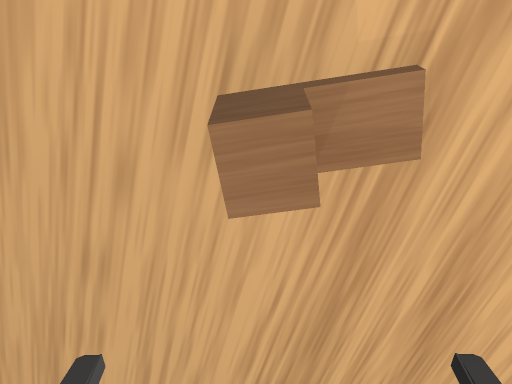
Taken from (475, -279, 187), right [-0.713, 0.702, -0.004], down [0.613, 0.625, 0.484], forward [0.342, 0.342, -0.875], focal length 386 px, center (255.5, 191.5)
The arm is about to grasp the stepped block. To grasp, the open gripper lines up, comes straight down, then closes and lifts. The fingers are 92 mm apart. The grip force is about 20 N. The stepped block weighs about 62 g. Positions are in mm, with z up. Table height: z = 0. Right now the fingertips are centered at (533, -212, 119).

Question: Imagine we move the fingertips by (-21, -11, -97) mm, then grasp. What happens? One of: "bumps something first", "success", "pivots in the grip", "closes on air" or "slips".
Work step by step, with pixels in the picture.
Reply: Open fingertips: (183, 143) and (385, 142)
Their height above the table: 21 mm
Way in: clear.
The fingers overlap it by 22 mm from their tips.
Width at the pads: 41 mm
Once gripped, the pads press on it about 5° from head-on.
Weight: about 62 g
Center of mass: (291, 140), 14 mm horizontally from the middle of where it's gripped
The pads can hold that.
Answer: success

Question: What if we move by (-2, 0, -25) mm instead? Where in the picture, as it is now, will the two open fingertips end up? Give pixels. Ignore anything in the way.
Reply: (135, 289) and (424, 288)

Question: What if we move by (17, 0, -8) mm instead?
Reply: (79, 364) and (389, 363)

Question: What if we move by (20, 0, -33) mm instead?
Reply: (104, 305) and (362, 304)

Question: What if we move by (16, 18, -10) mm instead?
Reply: (133, 383) and (424, 382)
